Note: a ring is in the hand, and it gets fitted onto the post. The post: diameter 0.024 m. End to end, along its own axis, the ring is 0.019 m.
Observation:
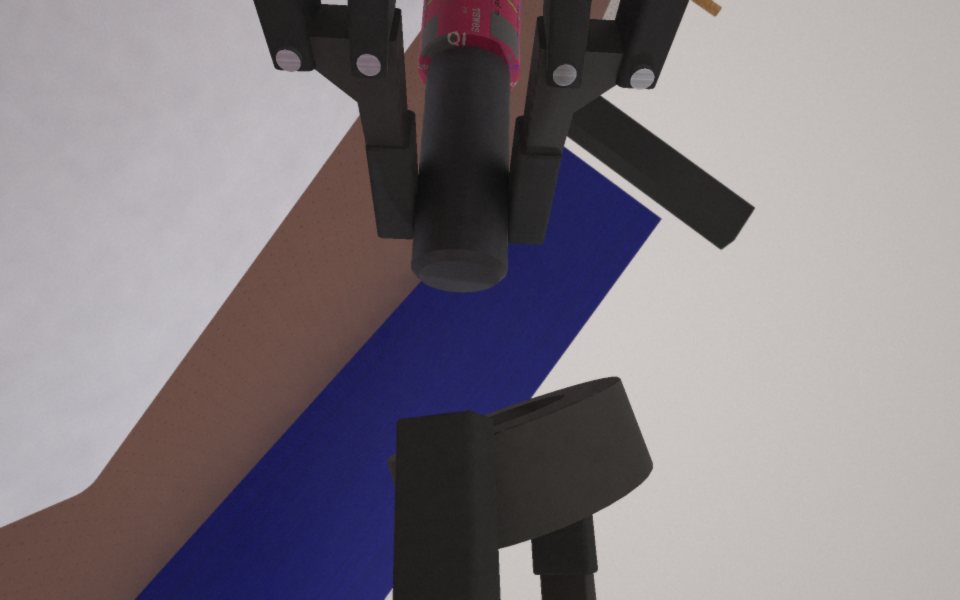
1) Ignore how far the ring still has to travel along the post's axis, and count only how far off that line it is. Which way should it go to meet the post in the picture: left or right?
Left

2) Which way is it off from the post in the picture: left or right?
Right

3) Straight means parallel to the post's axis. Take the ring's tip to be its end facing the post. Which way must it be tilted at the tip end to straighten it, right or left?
right

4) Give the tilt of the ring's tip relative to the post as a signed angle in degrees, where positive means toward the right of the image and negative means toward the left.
-21°

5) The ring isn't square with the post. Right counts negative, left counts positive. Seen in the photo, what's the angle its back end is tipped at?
-21°

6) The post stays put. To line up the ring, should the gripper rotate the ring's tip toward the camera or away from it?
Rotate the tip 13° away from the camera.
